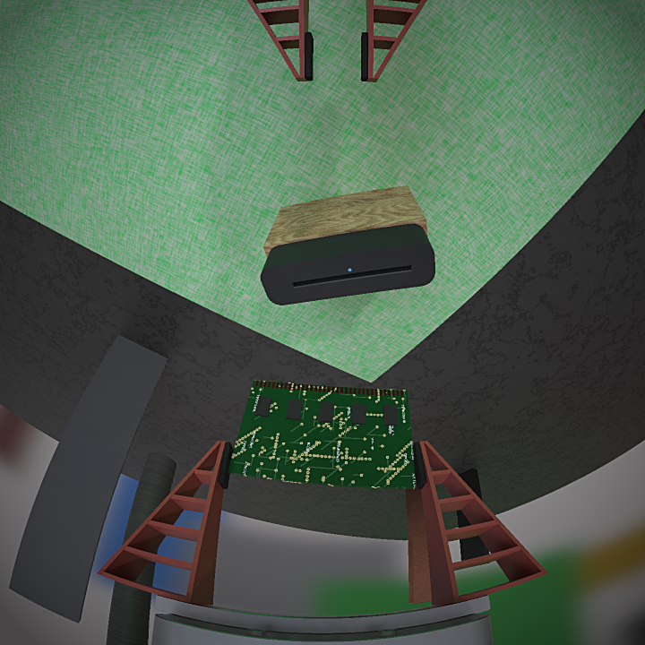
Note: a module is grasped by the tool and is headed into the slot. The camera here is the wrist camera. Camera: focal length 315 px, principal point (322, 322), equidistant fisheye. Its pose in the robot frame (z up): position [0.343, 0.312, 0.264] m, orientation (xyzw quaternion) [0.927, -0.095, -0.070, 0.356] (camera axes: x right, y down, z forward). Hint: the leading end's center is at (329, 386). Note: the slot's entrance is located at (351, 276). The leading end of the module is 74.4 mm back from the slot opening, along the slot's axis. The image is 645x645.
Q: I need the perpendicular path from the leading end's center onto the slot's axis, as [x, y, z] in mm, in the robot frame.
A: [11.8, 9.2, 0.0]
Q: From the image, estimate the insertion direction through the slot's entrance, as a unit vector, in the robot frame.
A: [0.00, 0.00, -1.00]
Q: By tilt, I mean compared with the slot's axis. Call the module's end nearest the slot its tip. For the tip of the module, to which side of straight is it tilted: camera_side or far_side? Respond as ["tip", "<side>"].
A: ["tip", "far_side"]
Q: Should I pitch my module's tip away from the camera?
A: No.
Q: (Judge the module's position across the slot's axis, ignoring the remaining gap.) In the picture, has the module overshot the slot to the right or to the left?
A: It has overshot to the left.
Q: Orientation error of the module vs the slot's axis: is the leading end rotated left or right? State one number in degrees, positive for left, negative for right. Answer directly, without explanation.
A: -1
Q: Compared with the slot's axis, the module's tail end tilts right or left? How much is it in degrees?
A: left, 1°
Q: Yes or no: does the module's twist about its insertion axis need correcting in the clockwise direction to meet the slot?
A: No
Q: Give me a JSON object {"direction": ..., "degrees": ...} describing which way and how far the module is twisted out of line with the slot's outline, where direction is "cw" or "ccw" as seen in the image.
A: {"direction": "cw", "degrees": 13}
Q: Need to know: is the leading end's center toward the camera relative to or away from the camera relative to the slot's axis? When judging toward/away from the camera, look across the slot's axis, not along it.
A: away
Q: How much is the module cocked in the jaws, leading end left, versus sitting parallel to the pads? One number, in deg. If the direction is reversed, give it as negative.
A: -5
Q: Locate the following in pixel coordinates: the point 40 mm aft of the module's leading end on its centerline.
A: (322, 465)
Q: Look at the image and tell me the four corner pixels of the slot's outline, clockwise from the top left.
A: (292, 283), (411, 265), (411, 270), (294, 287)
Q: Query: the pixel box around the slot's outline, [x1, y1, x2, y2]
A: [292, 265, 411, 287]
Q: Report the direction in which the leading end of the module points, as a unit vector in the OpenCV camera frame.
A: [0.09, -0.65, 0.76]
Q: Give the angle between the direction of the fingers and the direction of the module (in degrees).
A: 5°
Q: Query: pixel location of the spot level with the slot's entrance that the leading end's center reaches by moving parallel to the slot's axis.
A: (335, 290)
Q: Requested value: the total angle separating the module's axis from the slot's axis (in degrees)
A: 2°
